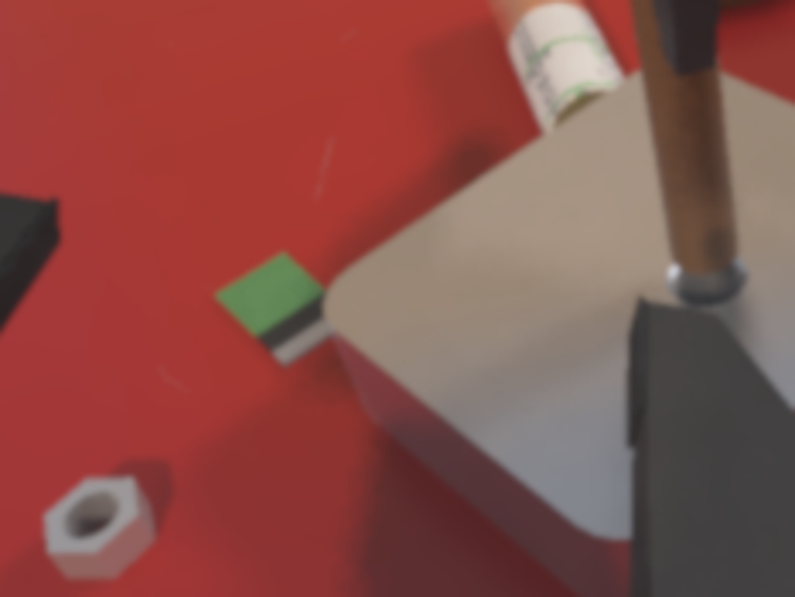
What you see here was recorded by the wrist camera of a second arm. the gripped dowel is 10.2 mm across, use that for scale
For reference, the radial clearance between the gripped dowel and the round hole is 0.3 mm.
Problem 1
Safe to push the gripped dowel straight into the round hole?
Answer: Yes. It's lined up and straight, so guide it straight in.
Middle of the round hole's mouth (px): [707, 277]
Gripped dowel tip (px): [704, 249]
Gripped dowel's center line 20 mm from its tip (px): [690, 144]
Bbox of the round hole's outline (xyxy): [672, 252, 743, 303]
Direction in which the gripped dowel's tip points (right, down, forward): [0.10, 0.75, 0.65]
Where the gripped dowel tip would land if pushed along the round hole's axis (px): [709, 276]
